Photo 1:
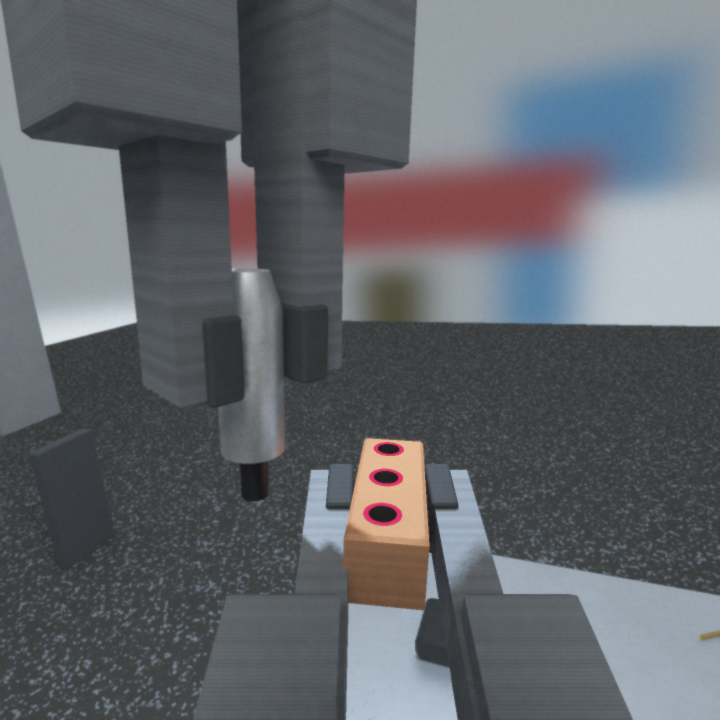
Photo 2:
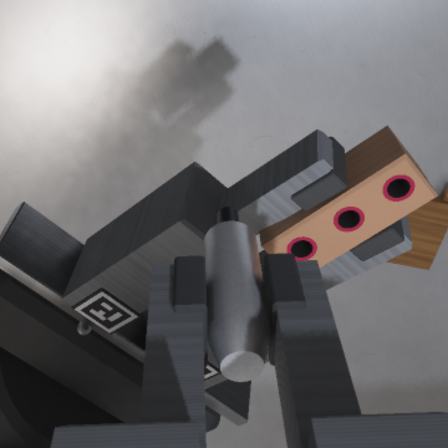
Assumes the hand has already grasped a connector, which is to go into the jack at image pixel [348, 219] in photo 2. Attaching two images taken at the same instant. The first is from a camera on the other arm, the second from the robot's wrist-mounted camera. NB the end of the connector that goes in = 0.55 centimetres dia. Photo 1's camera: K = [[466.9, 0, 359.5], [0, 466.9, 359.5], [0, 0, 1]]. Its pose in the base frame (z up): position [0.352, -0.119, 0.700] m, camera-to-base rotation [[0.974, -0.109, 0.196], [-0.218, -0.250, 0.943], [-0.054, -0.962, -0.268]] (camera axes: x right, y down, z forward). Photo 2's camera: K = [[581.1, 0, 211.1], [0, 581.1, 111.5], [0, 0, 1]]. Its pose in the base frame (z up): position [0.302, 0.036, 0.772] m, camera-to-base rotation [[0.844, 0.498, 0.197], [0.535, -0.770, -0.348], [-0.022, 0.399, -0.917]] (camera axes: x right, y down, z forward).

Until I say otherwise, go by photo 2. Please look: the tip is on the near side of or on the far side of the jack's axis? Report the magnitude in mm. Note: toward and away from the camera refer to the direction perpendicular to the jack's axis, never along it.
near side, 14.6 mm
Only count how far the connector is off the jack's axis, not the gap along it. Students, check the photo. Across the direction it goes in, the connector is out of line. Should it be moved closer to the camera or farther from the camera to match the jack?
Farther
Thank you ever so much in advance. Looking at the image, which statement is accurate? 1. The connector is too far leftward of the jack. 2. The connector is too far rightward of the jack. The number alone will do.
1
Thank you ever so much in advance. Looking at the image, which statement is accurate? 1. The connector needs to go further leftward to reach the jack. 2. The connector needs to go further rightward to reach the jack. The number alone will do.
2
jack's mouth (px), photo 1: (386, 477)
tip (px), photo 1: (255, 497)
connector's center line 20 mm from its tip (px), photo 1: (251, 405)
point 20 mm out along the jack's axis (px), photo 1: (389, 400)
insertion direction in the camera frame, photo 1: [-0.02, 0.96, 0.27]
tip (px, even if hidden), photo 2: (227, 213)
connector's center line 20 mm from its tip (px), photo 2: (232, 268)
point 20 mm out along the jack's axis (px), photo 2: (369, 271)
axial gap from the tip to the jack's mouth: 5.4 mm
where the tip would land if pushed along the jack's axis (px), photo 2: (226, 201)
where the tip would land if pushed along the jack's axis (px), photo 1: (256, 520)
